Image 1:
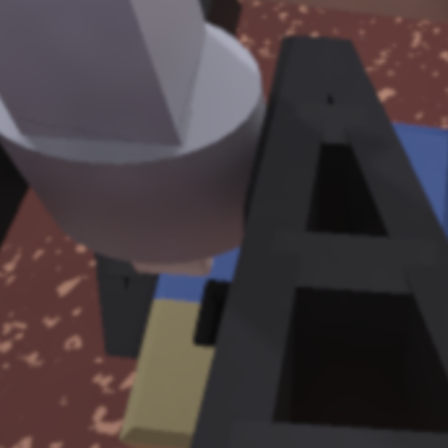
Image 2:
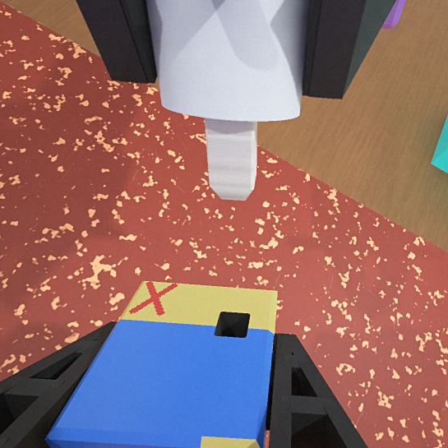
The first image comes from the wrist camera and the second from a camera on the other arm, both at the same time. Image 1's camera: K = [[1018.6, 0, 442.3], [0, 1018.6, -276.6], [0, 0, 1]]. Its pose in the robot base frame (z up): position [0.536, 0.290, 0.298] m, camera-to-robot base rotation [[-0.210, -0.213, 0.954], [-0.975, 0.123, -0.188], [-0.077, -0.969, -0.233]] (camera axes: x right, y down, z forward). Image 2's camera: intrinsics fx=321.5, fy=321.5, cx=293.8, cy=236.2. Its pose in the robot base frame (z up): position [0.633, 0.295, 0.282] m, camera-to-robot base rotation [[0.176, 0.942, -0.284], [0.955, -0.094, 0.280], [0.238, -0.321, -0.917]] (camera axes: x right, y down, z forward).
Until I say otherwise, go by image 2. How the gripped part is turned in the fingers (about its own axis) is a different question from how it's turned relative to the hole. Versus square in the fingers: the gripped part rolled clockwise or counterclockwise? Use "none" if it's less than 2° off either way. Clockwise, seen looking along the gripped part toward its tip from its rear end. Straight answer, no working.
none
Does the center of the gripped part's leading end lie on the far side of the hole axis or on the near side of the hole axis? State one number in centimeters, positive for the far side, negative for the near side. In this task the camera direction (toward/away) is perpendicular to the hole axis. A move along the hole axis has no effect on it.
-0.05
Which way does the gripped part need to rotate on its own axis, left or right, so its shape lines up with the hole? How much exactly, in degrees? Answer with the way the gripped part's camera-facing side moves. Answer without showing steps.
Left, 3°
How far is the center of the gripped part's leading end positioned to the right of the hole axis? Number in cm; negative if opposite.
0.10
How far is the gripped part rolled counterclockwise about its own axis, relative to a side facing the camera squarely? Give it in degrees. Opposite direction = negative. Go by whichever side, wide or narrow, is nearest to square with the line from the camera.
-8
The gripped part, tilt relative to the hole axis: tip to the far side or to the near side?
Far side
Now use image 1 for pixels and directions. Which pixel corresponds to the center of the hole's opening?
[228, 314]
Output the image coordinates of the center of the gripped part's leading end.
[183, 242]
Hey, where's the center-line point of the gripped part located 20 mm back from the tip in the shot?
[147, 154]
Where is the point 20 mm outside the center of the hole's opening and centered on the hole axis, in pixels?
[206, 271]
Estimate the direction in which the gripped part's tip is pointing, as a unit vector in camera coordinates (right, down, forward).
[-0.07, 0.67, 0.74]
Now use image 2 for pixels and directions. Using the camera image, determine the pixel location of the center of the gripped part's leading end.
[234, 193]
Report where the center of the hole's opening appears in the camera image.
[232, 324]
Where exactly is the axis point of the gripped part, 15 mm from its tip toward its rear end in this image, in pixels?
[231, 82]
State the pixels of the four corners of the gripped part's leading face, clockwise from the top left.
[224, 187], [247, 188], [245, 200], [220, 199]
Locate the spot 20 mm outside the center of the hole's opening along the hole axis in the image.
[229, 240]
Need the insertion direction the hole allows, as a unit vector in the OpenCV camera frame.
[-0.08, 0.83, 0.55]
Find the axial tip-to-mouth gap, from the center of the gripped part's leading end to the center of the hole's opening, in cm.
2.86 cm
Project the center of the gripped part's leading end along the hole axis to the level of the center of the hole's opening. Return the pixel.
[237, 325]
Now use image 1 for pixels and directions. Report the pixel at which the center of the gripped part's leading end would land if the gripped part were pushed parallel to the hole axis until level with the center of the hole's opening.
[218, 310]
